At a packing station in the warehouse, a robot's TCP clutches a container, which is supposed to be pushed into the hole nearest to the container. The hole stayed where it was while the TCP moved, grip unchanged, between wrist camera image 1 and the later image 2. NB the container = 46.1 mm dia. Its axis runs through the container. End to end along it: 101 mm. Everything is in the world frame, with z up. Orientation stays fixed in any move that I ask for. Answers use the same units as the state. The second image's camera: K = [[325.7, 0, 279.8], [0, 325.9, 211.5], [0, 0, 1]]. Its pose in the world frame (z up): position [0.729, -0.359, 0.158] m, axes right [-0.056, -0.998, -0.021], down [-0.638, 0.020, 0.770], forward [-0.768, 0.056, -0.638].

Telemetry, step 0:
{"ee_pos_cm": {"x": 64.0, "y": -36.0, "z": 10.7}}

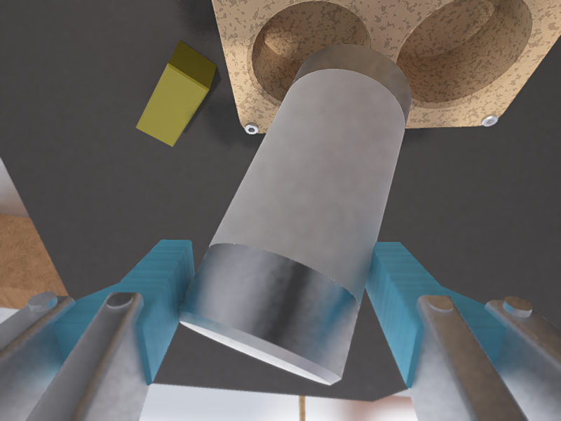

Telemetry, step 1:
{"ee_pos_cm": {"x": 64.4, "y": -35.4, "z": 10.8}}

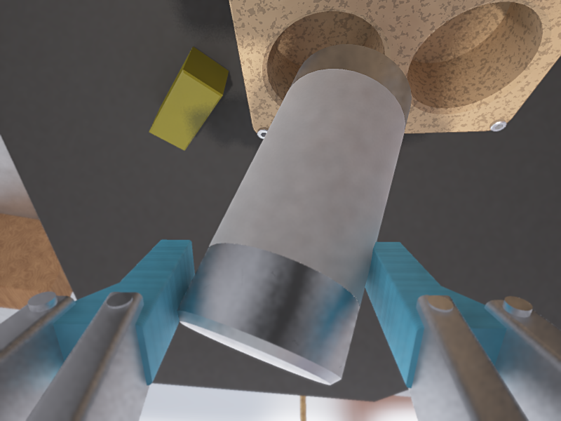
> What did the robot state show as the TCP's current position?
{"x": 64.4, "y": -35.4, "z": 10.8}

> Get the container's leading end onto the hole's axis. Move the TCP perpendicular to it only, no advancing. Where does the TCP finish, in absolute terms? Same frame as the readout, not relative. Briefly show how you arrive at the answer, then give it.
Now at {"x": 64.4, "y": -35.4, "z": 10.8}
Move by {"x": 0.0, "y": 1.0, "z": 0.0}
x: 64.4 + 0.0 = 64.4
y: -35.4 + 1.0 = -34.4
z: 10.8 + 0.0 = 10.8
So: {"x": 64.4, "y": -34.4, "z": 10.8}

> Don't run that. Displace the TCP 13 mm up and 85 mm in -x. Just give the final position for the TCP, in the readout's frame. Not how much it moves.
{"x": 55.9, "y": -35.4, "z": 12.1}
